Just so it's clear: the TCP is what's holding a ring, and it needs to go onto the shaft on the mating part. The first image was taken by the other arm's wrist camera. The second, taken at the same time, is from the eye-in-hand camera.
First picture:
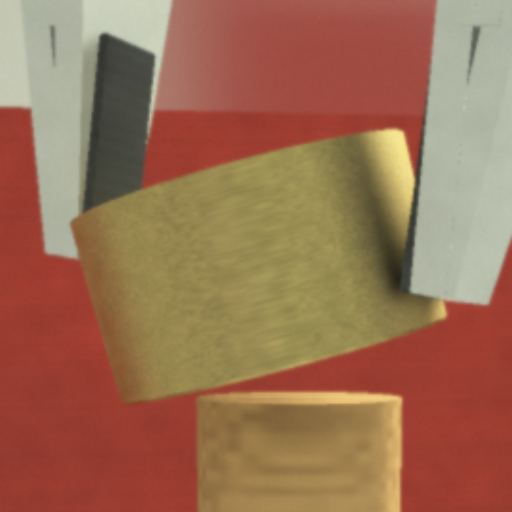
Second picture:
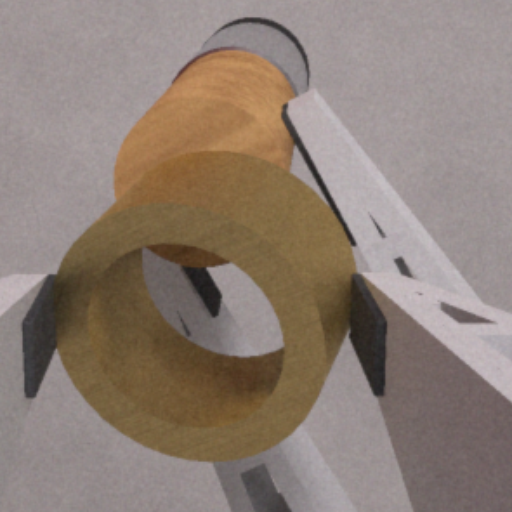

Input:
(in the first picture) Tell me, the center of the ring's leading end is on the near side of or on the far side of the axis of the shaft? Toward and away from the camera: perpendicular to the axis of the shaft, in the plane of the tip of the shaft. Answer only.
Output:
Near side
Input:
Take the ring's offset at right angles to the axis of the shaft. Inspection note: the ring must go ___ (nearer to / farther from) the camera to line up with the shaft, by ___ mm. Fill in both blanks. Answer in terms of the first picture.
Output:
Farther from, 11.4 mm
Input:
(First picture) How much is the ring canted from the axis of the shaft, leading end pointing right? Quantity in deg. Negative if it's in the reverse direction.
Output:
15
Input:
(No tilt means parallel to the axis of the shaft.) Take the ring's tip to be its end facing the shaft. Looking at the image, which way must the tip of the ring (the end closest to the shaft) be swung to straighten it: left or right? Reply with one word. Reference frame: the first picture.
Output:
left
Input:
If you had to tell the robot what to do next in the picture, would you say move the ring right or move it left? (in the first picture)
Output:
I'd say move it right.
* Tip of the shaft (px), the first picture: (298, 397)
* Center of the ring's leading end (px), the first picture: (283, 360)
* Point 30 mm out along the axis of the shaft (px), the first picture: (298, 111)
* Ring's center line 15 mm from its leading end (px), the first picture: (244, 211)
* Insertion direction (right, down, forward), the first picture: [0.00, 0.98, 0.18]
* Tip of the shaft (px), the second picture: (199, 184)
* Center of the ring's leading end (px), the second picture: (229, 274)
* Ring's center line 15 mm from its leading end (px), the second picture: (191, 327)
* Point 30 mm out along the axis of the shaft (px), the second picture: (168, 247)
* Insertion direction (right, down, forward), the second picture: [0.10, -0.31, 0.95]
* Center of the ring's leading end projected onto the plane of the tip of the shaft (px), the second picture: (232, 264)
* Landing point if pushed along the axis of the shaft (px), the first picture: (284, 404)
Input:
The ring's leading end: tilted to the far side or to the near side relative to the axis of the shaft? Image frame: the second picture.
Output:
Near side
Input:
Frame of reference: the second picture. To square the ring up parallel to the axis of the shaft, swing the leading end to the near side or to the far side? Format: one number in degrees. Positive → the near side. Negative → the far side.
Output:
-12
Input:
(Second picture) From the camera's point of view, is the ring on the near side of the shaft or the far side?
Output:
The far side.
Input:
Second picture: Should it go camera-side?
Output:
Yes.
